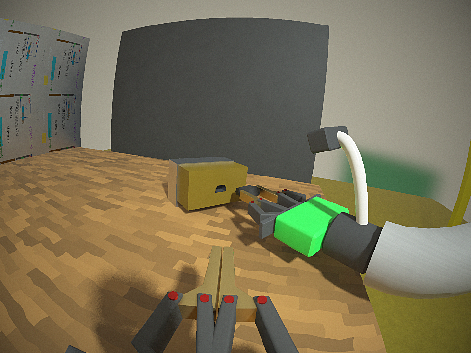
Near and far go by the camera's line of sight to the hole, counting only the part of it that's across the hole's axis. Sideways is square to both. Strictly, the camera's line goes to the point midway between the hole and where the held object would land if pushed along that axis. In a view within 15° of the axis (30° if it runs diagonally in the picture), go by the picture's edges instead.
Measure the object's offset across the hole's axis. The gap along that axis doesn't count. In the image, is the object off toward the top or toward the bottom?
Top

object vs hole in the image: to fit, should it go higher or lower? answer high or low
low

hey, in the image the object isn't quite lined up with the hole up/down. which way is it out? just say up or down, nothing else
up

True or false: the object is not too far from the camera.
False

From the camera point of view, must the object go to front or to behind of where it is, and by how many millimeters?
To front, 23 mm

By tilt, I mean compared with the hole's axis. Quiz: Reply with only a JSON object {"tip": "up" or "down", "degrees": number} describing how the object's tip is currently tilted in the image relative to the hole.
{"tip": "down", "degrees": 9}

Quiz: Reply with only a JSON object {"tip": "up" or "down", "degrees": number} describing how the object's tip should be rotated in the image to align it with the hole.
{"tip": "up", "degrees": 9}

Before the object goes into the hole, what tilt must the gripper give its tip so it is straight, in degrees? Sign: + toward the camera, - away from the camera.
+14°
